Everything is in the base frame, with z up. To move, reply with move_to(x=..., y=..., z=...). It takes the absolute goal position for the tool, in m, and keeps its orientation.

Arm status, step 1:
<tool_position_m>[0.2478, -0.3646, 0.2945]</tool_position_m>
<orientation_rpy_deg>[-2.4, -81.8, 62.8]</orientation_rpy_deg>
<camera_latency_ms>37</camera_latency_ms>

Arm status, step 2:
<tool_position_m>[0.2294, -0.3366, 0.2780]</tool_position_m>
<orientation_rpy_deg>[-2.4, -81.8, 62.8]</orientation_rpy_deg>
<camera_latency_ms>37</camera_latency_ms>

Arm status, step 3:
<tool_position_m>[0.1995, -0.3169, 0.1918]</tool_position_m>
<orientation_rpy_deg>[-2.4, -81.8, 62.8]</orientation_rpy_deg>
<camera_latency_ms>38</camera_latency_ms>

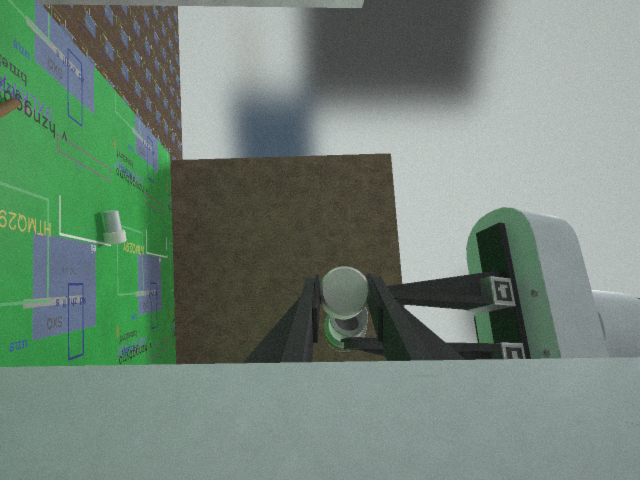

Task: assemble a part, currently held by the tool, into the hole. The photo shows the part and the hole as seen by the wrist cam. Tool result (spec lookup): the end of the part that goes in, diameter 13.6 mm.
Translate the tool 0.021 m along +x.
move_to(x=0.2205, y=-0.3169, z=0.1918)

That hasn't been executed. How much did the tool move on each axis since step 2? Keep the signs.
[-0.0299, 0.0197, -0.0862]
